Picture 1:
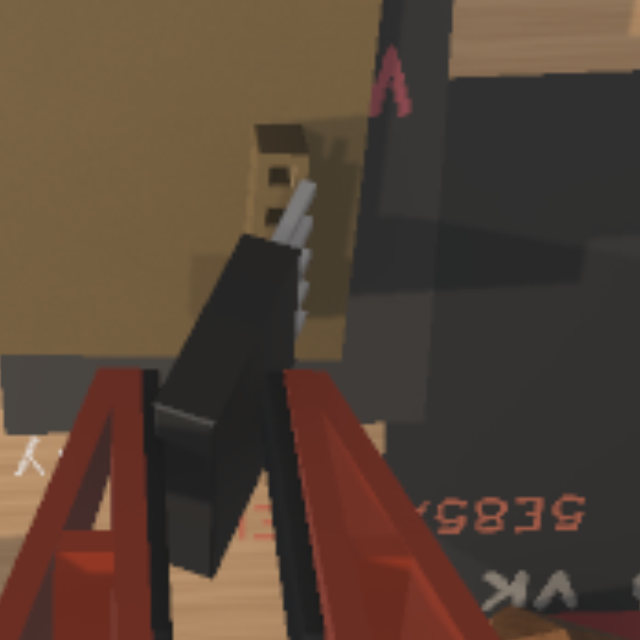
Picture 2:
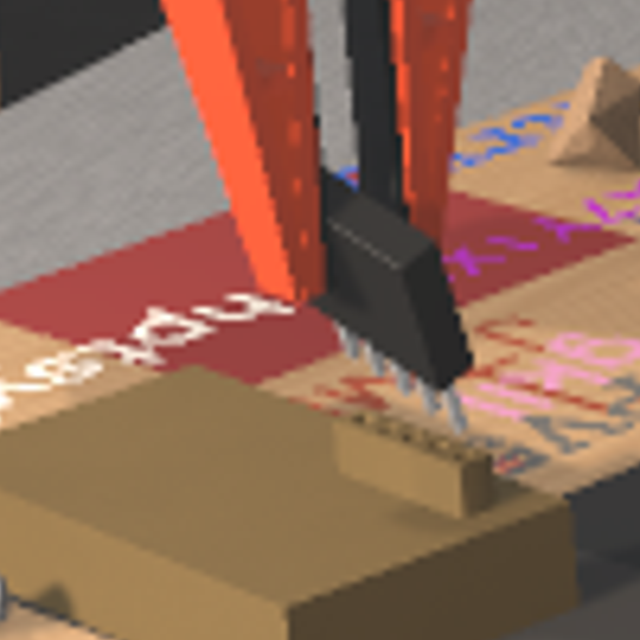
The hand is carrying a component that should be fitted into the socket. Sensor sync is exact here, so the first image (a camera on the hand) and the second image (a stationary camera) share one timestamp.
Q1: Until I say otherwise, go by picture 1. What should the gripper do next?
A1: Swing the component's back end 27° right and 12° towards the camera, pivoting on its tip. Shift the component 3.2 mm left and 2.7 mm away from the camera. Then push it straight in.

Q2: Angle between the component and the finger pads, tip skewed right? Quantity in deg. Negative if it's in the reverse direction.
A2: 23

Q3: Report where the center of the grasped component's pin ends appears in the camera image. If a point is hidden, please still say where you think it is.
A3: (303, 252)

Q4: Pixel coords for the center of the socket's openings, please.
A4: (274, 257)

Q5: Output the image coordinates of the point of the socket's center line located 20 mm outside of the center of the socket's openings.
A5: (291, 357)

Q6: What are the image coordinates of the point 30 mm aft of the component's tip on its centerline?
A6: (201, 461)

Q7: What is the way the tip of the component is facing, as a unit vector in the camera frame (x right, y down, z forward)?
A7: [0.41, -0.69, 0.59]

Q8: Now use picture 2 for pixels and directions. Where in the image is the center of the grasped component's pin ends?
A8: (407, 390)

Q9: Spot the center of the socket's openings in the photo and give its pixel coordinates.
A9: (411, 436)

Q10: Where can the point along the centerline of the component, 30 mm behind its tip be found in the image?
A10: (355, 232)

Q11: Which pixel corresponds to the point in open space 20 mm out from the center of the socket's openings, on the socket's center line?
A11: (397, 286)

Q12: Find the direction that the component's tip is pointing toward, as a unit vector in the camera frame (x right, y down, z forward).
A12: [0.22, 0.71, 0.67]

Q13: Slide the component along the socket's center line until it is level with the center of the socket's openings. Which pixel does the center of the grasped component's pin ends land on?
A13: (410, 424)

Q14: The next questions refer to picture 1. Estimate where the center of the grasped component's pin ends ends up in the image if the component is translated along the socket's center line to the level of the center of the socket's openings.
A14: (299, 231)

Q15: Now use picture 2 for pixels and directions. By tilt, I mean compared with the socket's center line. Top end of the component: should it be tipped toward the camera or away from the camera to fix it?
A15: away

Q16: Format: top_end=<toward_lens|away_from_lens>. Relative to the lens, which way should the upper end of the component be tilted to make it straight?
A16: top_end=away_from_lens

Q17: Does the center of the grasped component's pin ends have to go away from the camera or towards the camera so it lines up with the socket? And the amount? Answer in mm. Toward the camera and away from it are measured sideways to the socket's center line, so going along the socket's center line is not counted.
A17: towards, 4.2 mm

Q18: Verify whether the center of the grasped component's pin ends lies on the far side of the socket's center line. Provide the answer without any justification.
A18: yes
